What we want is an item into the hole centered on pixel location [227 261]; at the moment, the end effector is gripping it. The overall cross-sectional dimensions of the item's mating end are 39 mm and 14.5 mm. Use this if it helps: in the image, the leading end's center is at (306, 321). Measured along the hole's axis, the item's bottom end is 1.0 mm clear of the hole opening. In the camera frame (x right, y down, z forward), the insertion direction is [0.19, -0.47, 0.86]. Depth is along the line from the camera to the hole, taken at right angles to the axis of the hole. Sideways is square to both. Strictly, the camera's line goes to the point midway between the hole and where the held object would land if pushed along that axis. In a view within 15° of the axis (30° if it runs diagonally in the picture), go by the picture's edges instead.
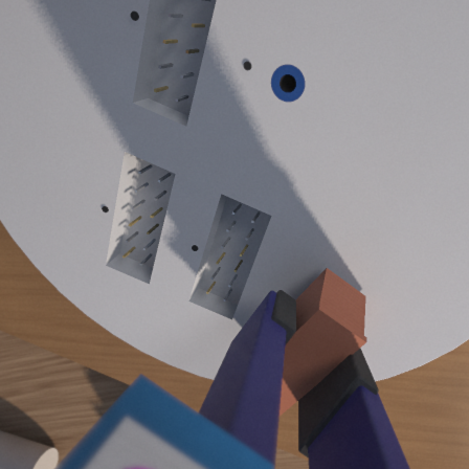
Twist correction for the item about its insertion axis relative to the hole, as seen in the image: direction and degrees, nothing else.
counterclockwise 16°

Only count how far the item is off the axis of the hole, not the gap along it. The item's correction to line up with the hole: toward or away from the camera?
Toward

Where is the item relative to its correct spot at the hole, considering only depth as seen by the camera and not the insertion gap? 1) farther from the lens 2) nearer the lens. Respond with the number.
1

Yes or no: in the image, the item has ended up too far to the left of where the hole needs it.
No

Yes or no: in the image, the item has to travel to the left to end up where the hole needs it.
Yes

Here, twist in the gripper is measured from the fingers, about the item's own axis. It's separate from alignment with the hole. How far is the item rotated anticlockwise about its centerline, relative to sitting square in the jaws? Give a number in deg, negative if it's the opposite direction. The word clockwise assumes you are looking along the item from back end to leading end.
-2

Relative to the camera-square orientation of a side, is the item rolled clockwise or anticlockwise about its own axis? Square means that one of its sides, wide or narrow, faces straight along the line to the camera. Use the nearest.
clockwise

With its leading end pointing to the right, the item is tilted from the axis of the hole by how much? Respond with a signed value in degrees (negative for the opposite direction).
-3
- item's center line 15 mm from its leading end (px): (298, 354)
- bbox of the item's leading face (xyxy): [253, 267, 365, 367]
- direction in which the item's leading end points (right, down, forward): [0.16, -0.51, 0.84]
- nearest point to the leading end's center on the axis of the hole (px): (226, 263)
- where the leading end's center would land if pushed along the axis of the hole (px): (306, 319)
